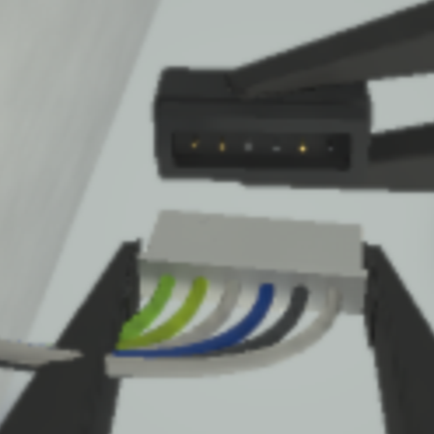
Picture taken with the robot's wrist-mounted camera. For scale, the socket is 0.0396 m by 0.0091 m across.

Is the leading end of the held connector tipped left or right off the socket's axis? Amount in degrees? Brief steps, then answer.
Leading end at [260, 233]
10 mm back along its center line: [254, 267]
If it were straight, that would be at [260, 263]
The difference has a component of 5.8 px left
At about 5.46 px/mm, that's 5.8 / 5.46 = 1.1 mm
Its back end leans asin(1.1 / 10) = 6° that way, so its leading end points right
So: right, 6°
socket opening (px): [262, 150]
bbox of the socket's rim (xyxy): [171, 130, 354, 170]
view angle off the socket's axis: 27°
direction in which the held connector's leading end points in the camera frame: [0.10, -0.62, 0.78]
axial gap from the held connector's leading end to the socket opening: 30.0 mm
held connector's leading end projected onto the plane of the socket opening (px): [260, 160]
